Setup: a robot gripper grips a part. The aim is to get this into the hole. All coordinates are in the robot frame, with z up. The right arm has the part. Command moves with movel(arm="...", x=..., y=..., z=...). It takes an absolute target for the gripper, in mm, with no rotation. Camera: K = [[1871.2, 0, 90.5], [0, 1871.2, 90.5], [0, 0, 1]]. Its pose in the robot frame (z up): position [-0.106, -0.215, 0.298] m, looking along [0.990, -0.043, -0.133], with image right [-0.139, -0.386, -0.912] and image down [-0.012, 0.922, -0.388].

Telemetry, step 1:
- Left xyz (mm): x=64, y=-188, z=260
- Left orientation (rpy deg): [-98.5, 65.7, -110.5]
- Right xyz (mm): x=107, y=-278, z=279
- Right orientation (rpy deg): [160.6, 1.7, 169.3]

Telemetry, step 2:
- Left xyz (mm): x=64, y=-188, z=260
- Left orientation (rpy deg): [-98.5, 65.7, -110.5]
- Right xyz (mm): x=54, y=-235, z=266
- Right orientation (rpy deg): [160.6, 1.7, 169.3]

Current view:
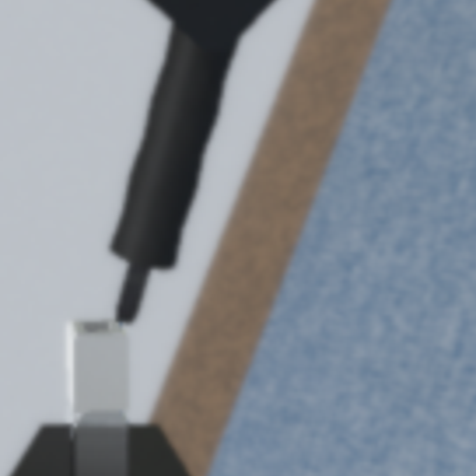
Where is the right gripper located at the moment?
x=54, y=-235, z=266

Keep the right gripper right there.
movel(arm="right", x=54, y=-235, z=266)
